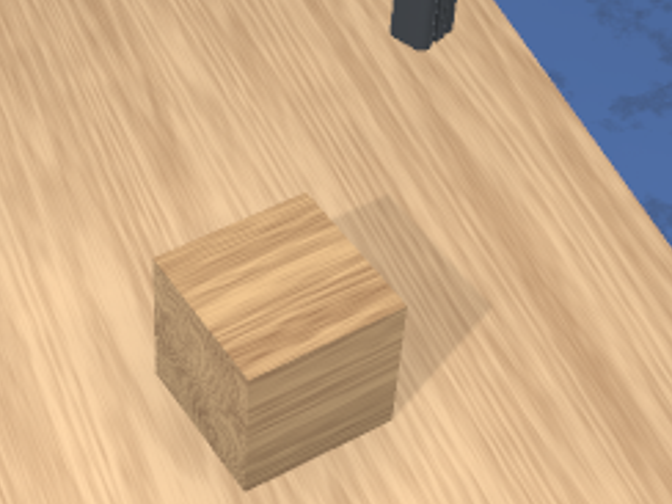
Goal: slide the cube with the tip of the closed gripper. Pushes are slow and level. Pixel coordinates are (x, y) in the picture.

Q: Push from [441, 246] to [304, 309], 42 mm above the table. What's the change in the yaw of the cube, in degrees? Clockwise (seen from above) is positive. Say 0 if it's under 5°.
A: 0
